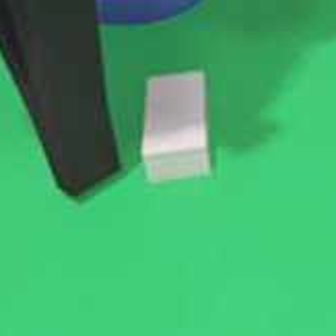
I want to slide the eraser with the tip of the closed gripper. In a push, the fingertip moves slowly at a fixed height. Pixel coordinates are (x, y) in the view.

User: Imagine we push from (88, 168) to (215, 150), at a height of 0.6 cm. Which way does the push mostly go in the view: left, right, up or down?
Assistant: right

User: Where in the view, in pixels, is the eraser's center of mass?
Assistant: (177, 123)

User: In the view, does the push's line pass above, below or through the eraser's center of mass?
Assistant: Below it

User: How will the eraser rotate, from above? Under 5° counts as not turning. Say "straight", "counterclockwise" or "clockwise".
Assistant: counterclockwise
